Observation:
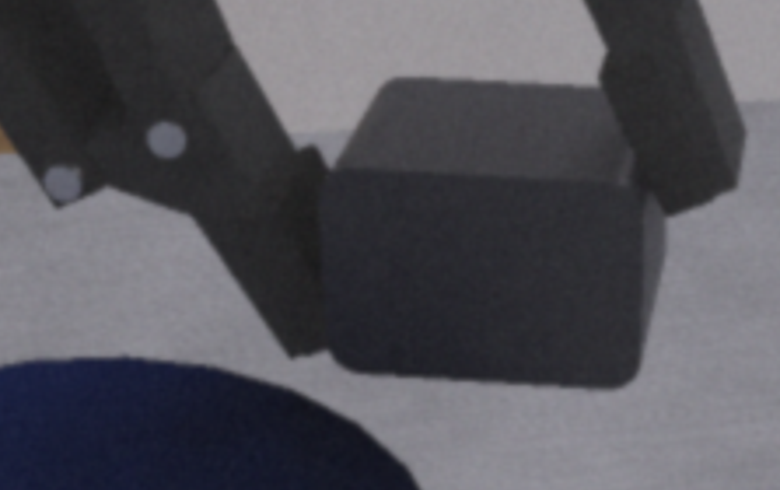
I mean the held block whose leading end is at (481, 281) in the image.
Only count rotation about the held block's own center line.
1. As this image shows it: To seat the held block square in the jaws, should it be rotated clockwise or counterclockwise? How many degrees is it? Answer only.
26° counterclockwise
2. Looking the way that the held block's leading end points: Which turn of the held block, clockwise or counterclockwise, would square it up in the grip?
clockwise
